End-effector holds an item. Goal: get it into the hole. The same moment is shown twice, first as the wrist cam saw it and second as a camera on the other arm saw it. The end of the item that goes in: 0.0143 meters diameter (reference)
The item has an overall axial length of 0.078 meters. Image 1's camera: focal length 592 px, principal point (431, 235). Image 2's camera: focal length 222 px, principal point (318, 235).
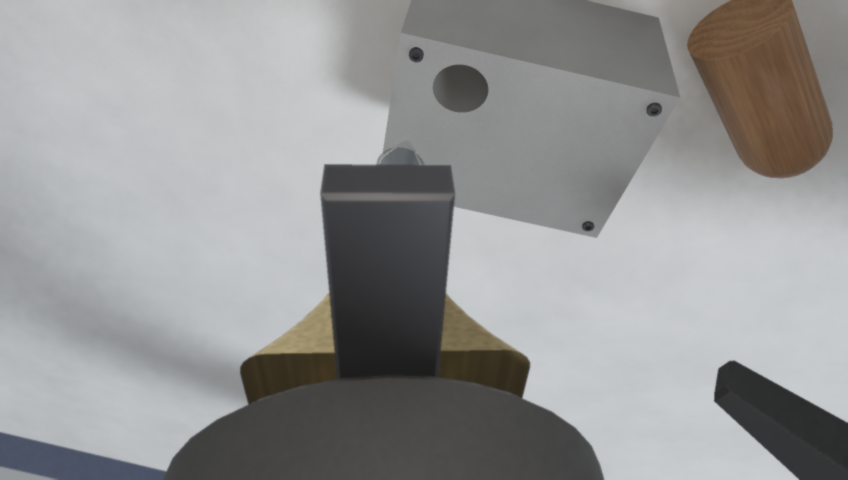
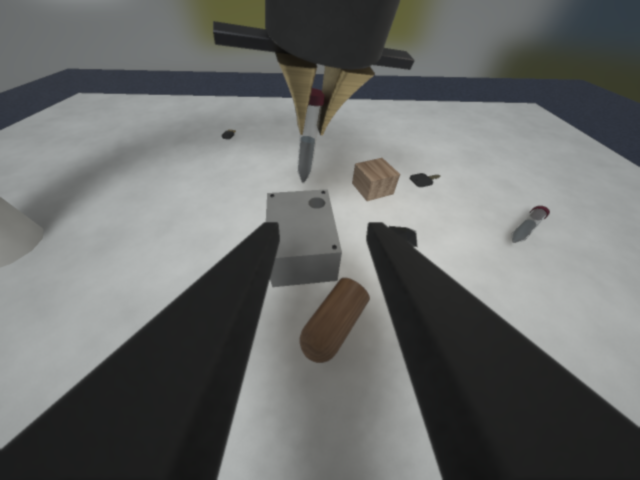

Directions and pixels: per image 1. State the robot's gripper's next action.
Swing the item's tail end 8° away from the camera, pivoting on its tip. Shift the item 1.24 cm right and 1.21 cm towards the camera. Then guide it straight in.
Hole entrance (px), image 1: (460, 89)
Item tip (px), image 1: (406, 145)
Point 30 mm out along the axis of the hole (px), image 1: (450, 152)
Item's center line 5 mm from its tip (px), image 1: (404, 154)
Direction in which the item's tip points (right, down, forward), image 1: [0.10, -0.64, 0.76]
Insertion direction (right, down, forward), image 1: [0.13, -0.73, 0.67]
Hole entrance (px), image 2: (316, 202)
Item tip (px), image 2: (303, 182)
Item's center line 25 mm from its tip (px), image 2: (305, 159)
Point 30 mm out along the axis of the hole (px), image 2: (317, 177)
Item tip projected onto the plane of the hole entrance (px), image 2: (303, 195)
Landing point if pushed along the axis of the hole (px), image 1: (414, 112)
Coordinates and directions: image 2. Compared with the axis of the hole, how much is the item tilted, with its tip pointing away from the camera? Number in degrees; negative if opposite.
-1
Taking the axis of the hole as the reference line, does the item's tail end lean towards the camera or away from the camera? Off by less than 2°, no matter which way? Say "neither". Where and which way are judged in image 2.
neither
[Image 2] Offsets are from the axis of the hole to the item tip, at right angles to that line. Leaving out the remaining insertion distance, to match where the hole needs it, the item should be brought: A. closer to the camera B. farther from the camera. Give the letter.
A
